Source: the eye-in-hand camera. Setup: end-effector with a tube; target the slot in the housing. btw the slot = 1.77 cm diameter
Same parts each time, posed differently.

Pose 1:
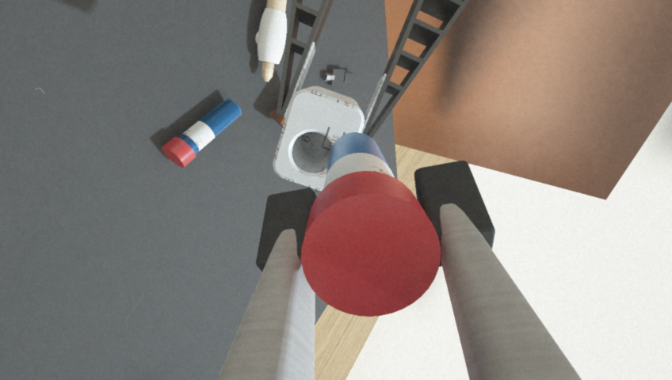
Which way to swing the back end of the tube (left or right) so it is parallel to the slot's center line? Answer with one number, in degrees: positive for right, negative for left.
0.0
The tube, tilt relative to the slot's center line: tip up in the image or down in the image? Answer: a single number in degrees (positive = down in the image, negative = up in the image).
0.0
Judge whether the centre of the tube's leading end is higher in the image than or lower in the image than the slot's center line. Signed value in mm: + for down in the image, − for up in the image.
-4.2
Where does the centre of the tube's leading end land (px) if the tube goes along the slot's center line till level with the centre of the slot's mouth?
[352, 143]

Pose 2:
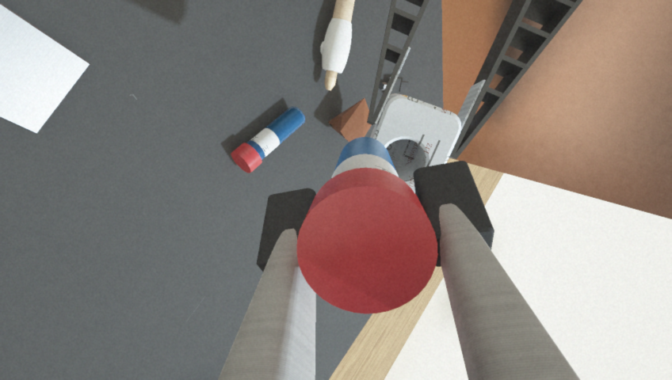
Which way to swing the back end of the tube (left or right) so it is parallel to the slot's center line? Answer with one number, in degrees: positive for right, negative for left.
-2.6
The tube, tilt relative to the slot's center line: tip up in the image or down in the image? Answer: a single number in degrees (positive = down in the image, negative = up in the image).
0.5
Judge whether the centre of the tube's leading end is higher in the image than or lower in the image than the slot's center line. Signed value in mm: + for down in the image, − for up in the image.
-4.1
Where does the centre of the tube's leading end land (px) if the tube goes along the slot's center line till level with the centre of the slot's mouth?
[366, 150]

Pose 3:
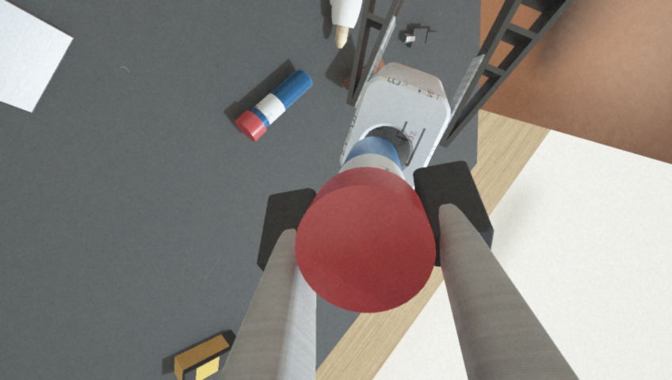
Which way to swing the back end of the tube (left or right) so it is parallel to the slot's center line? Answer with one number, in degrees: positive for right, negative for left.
-3.3
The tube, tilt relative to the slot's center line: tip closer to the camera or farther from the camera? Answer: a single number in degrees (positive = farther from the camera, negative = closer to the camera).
10.8
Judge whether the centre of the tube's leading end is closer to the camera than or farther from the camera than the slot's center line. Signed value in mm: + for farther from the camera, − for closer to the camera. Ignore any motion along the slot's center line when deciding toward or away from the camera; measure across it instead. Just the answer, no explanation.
1.8
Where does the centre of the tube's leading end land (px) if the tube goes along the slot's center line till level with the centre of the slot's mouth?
[376, 152]

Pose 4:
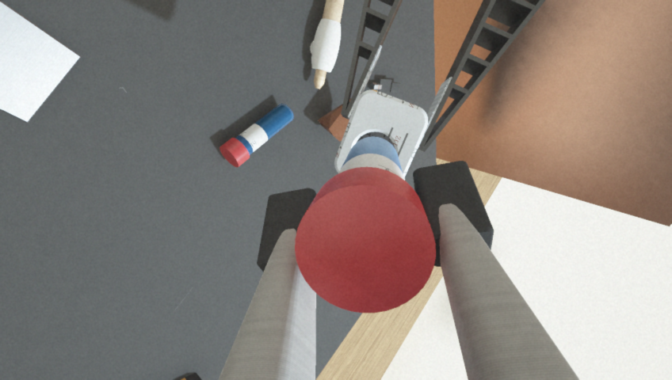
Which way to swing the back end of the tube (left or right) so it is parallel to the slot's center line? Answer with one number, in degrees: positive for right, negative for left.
0.0
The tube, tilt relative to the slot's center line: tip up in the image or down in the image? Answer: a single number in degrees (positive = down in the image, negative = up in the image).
0.0
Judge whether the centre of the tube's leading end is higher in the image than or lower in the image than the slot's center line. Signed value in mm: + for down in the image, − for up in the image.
-2.0
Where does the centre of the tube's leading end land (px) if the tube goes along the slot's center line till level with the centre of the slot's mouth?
[374, 148]

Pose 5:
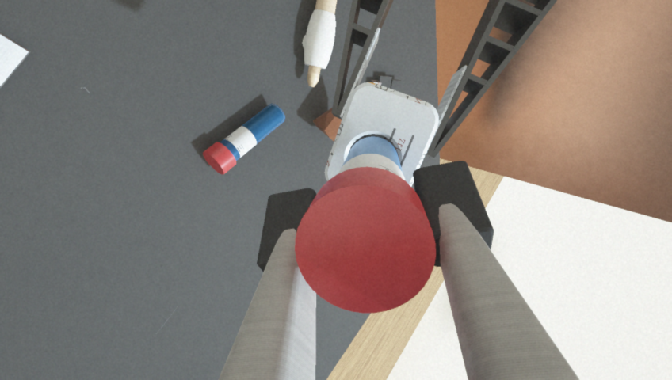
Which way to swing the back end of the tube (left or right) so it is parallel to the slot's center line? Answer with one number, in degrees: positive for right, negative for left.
0.0
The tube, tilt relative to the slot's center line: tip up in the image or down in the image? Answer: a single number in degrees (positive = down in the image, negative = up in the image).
0.0
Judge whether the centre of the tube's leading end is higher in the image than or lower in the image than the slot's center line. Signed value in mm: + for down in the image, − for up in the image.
0.1
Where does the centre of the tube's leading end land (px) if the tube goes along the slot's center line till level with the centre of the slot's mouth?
[372, 160]

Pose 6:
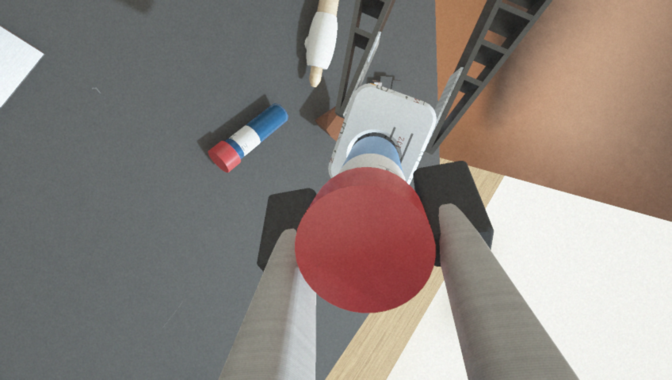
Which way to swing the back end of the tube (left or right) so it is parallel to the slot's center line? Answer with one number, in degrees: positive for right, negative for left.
0.1
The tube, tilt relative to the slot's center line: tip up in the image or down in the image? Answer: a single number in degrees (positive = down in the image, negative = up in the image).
-0.1
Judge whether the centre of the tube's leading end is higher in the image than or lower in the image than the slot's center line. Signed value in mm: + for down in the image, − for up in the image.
-0.2
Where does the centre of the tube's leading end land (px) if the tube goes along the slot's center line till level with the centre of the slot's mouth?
[373, 156]

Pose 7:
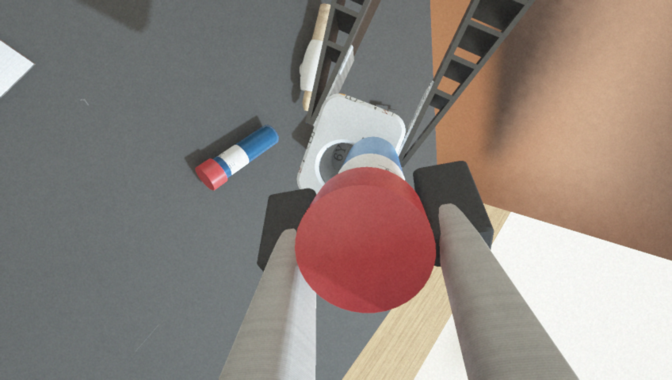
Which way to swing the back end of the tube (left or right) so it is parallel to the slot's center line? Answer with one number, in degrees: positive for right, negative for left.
-1.3
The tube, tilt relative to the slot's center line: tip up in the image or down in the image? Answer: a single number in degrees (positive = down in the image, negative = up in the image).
-5.8
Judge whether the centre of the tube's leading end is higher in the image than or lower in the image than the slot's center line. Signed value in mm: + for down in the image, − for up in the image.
-2.7
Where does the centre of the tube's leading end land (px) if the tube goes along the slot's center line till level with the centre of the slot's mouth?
[373, 160]

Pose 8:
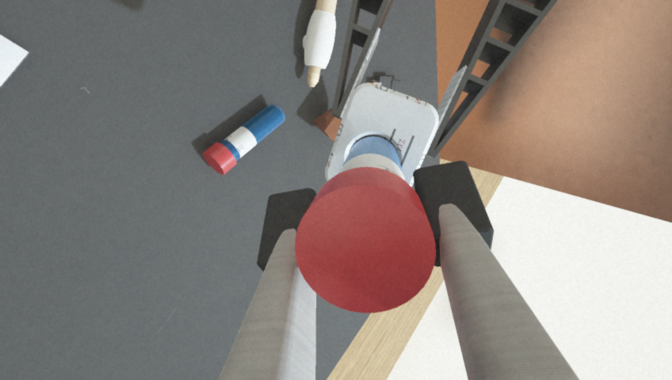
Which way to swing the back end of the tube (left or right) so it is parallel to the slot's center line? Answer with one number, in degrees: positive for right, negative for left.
0.0
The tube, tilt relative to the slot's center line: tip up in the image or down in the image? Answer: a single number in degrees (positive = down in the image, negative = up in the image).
0.0
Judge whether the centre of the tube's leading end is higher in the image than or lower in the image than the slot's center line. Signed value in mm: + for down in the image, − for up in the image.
0.0
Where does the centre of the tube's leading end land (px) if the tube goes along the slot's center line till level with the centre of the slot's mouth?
[372, 160]
